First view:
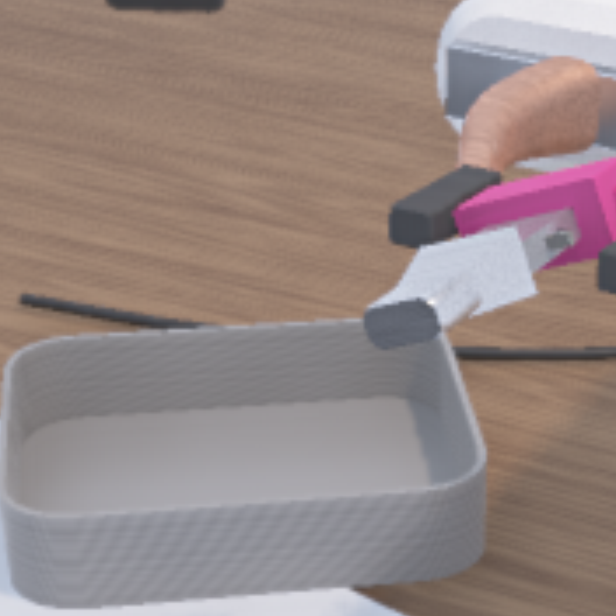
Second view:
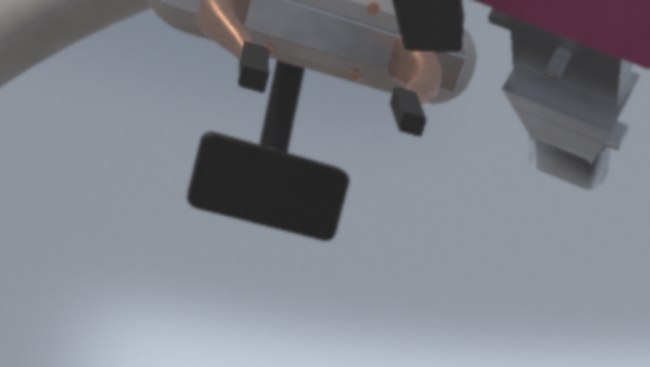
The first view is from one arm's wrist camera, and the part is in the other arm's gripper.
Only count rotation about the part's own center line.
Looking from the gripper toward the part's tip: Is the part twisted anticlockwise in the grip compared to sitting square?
no

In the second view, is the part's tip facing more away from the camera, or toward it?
away
